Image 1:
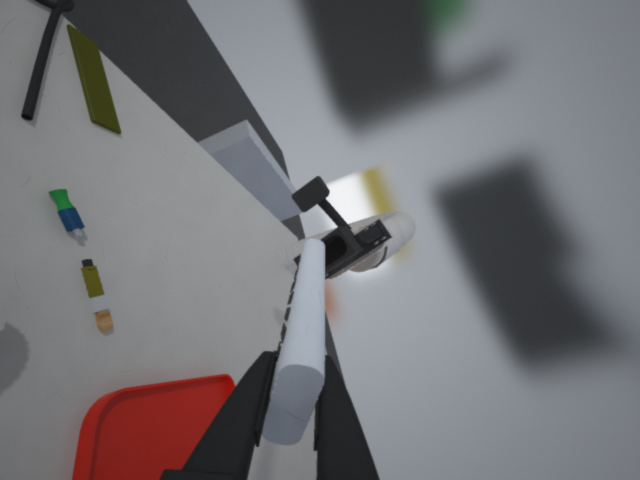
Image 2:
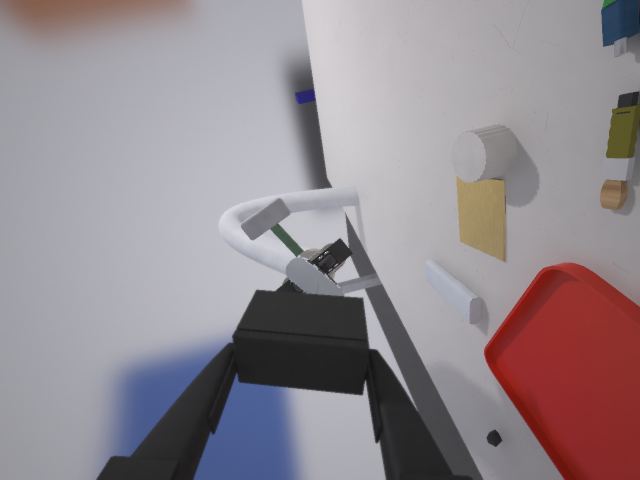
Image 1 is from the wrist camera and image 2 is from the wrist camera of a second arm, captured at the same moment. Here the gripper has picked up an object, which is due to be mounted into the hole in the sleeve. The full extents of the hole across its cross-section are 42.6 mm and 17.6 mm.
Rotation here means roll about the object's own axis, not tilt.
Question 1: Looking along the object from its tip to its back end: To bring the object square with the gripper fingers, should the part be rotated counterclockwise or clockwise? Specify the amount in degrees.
clockwise, 12°
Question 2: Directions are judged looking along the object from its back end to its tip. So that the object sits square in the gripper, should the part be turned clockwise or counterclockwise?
counterclockwise
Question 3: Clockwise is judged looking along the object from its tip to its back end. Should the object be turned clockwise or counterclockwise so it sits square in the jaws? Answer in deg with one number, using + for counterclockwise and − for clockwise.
-12
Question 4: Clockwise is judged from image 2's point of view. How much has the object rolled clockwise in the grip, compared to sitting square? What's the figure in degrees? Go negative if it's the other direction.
-12
